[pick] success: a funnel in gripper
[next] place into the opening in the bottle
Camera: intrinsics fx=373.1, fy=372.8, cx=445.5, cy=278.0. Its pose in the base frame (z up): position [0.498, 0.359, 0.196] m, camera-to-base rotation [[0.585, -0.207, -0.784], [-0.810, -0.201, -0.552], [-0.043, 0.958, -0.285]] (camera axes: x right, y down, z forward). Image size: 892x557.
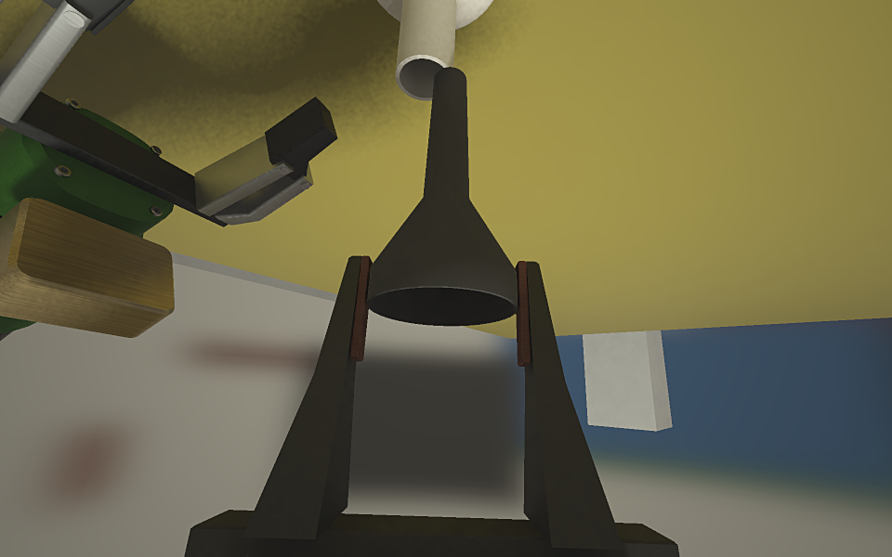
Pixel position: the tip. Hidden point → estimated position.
(450, 81)

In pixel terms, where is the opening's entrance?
(424, 79)

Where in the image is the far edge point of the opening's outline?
(423, 97)

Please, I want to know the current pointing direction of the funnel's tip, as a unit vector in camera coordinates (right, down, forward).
[0.03, -0.94, 0.34]

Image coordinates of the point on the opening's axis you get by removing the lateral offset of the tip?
(424, 80)

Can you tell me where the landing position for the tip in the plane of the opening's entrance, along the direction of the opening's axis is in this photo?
(450, 80)

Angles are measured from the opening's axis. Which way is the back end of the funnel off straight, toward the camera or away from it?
Toward the camera, by 3°.

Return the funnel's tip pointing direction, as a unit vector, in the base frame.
[-0.05, -0.02, -1.00]

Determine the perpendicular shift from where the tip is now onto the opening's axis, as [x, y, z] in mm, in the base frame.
[-5.6, 7.5, 0.0]

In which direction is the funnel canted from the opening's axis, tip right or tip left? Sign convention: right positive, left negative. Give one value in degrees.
0

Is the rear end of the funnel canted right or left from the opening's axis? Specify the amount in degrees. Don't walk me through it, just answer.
0 degrees

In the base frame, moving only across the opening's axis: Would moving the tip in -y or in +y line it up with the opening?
+y

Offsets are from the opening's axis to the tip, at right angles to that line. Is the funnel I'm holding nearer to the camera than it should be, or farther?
It's nearer than it should be.

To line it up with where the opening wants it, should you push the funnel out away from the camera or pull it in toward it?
Push out

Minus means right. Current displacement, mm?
-9.4 mm

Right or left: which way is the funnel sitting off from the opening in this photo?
right

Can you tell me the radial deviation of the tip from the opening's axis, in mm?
9.4
